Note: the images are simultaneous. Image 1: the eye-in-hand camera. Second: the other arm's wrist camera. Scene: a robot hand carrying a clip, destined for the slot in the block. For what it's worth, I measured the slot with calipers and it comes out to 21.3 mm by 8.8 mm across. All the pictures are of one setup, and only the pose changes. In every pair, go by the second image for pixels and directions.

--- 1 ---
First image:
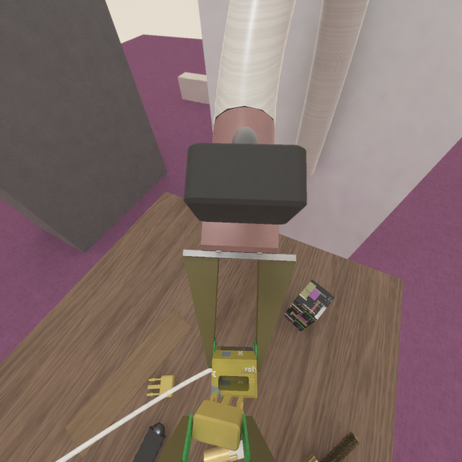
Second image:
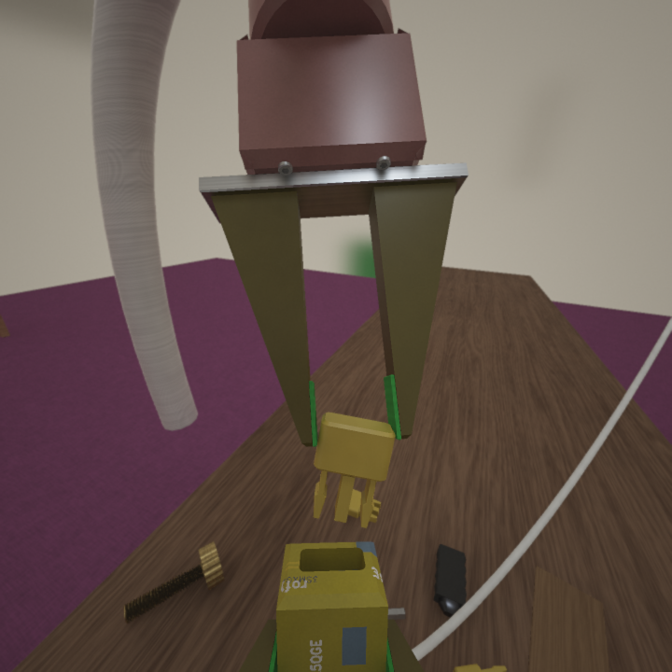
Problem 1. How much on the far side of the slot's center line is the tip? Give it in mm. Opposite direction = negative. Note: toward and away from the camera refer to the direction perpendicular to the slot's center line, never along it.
4.4

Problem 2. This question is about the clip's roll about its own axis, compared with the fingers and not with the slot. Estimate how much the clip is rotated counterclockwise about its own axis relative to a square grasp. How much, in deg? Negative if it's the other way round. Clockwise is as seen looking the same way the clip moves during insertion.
-5

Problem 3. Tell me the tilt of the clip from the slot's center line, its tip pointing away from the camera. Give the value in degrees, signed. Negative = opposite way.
0
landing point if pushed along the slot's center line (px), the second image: (339, 548)

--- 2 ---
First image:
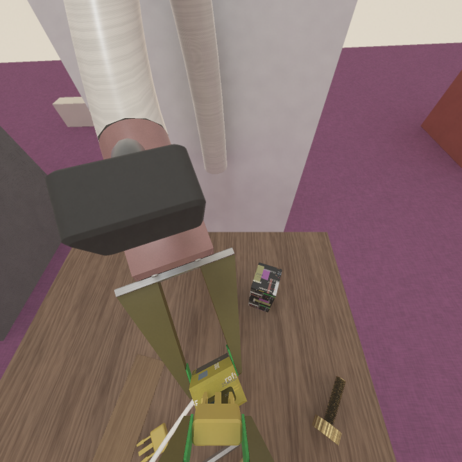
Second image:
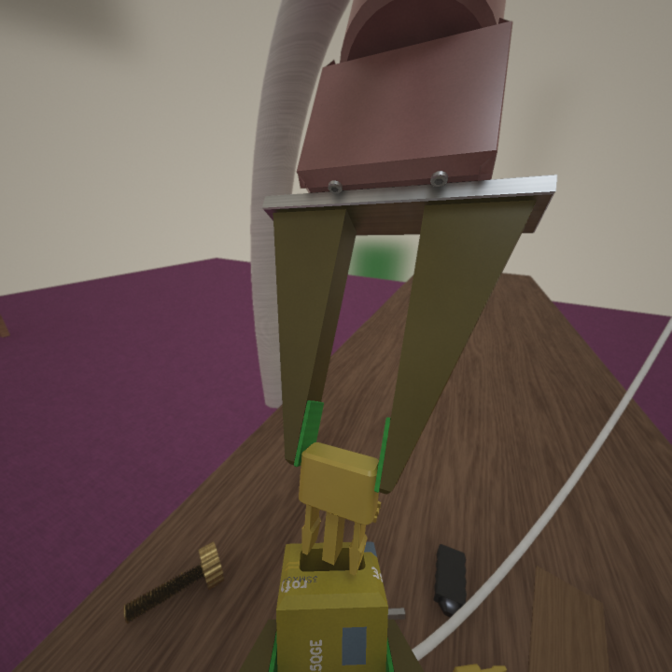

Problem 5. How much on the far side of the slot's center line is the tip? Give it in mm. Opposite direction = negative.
-3.3

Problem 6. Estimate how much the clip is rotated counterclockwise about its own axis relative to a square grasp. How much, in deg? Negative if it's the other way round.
0

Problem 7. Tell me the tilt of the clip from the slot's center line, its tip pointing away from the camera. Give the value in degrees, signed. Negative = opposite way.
-1
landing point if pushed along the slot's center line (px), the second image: (332, 567)

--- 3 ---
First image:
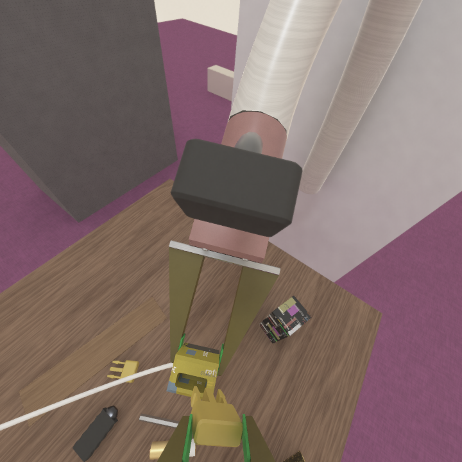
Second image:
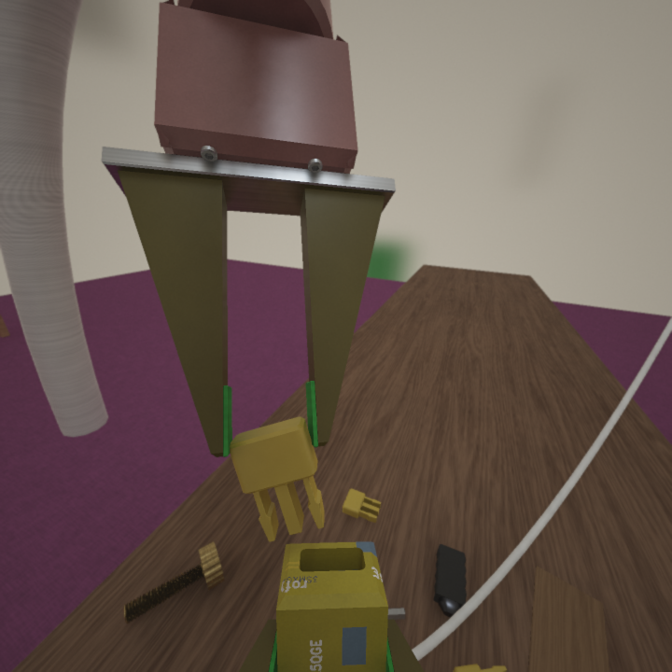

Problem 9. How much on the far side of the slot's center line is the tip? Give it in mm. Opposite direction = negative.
-0.2

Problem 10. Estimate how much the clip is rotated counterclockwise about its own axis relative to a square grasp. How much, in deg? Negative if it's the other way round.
-14

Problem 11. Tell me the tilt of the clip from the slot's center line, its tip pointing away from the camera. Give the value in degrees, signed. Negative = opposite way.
-3
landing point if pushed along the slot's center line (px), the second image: (297, 561)

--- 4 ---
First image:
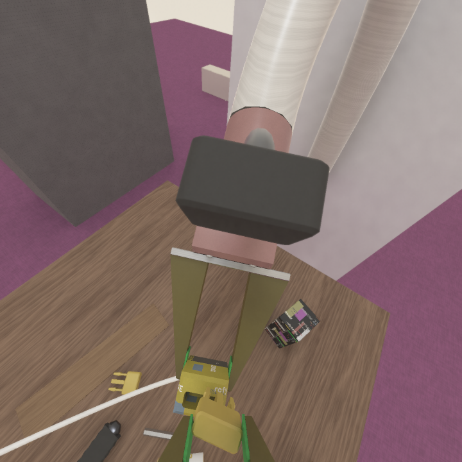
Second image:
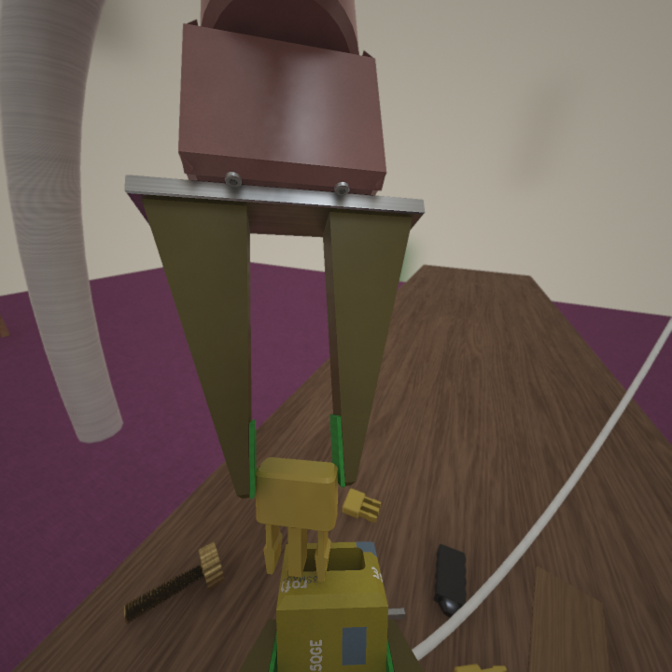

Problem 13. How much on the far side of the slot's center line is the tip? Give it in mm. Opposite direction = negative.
-4.5

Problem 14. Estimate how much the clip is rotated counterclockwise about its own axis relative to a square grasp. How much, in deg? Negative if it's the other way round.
-21

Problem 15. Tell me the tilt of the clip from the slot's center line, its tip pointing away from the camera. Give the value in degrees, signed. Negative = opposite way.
0
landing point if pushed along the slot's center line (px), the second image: (298, 572)

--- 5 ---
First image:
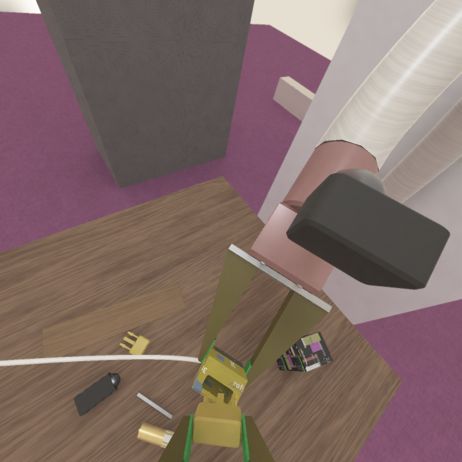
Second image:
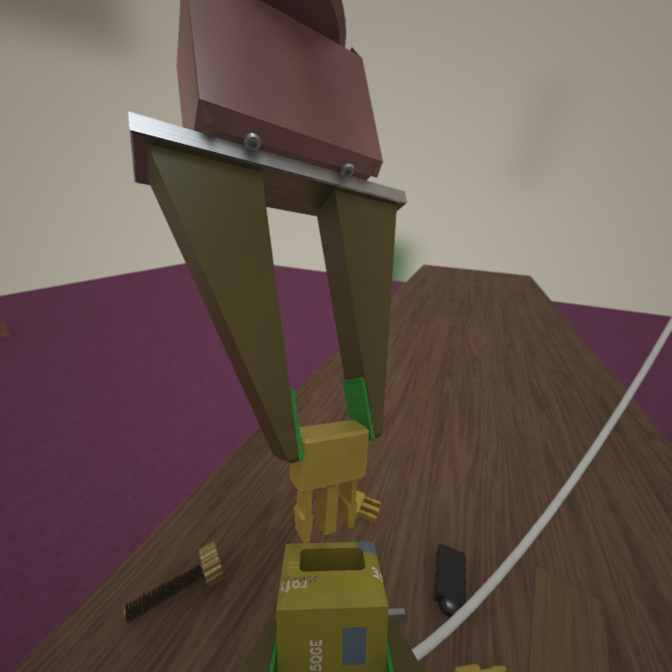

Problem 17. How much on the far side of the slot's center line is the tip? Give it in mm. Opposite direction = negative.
0.0

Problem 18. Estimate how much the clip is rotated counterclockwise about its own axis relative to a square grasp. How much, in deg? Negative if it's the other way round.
-4

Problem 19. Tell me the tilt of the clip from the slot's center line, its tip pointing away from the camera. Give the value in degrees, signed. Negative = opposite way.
-1
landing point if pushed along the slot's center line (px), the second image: (324, 559)
